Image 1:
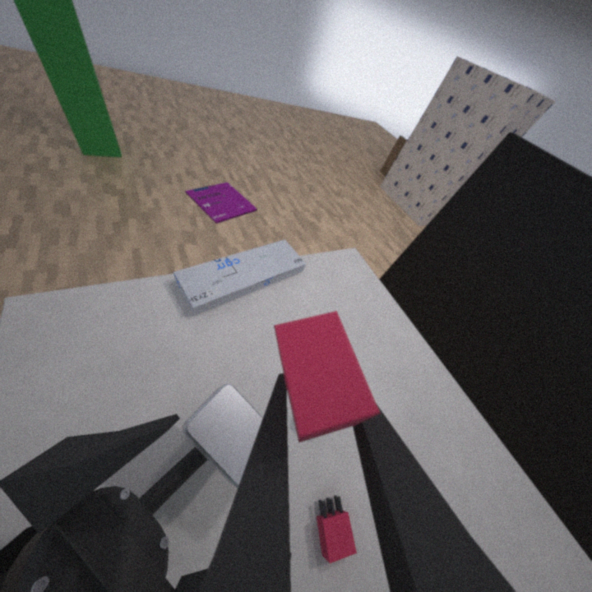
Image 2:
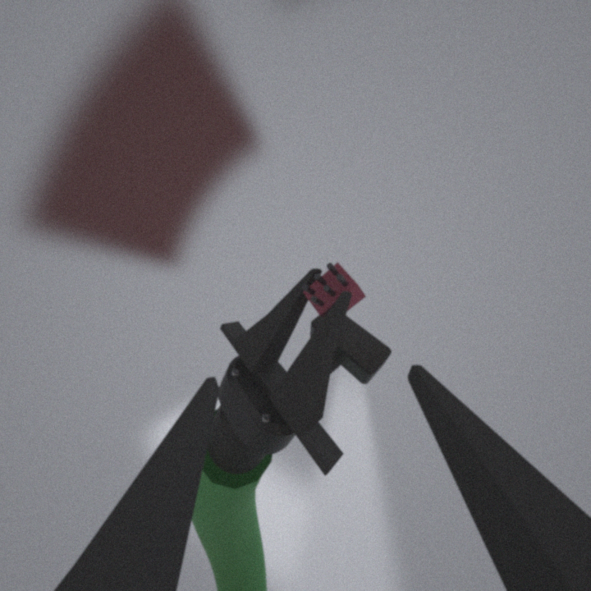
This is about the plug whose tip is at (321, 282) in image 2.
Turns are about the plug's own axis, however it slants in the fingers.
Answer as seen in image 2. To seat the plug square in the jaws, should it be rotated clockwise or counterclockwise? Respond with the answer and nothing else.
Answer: Counterclockwise

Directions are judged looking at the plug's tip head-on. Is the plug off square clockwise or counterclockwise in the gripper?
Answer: Clockwise

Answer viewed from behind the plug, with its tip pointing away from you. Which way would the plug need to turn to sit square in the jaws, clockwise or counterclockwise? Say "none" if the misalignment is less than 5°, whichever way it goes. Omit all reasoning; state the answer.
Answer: Clockwise

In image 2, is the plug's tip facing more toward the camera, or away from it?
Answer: Toward
